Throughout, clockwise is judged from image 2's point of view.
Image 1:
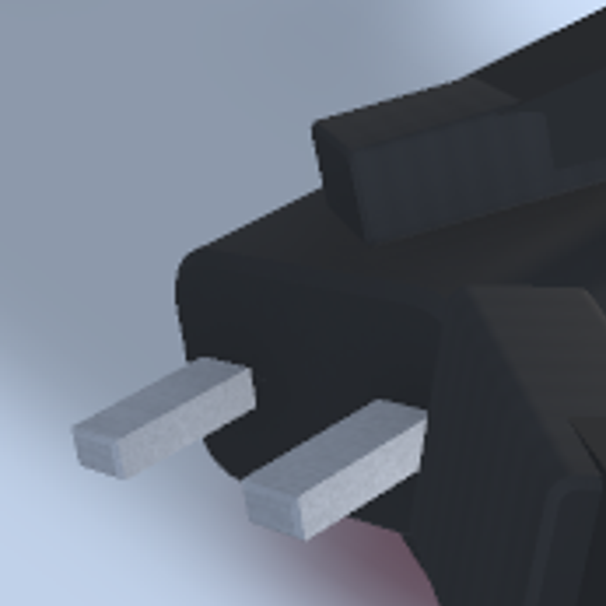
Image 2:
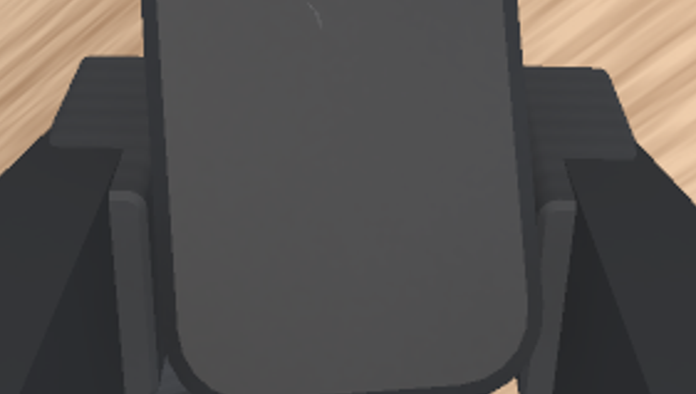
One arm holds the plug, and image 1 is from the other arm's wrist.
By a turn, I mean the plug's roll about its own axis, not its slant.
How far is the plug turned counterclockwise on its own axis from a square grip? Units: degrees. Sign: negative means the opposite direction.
5
